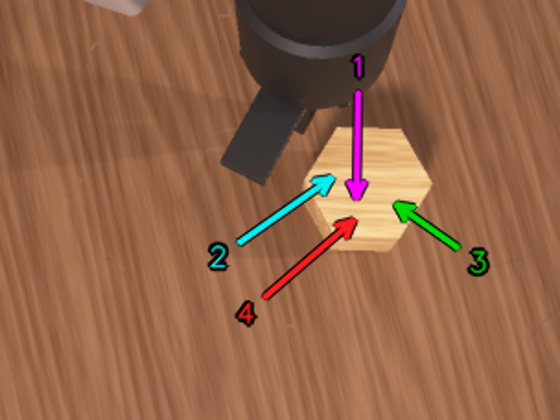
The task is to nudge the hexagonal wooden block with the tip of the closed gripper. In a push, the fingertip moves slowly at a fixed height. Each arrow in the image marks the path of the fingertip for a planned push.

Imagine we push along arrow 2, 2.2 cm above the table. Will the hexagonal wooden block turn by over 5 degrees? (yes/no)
yes

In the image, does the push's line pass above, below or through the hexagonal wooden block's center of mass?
Above it

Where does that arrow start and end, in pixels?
From (239, 242) to (330, 178)
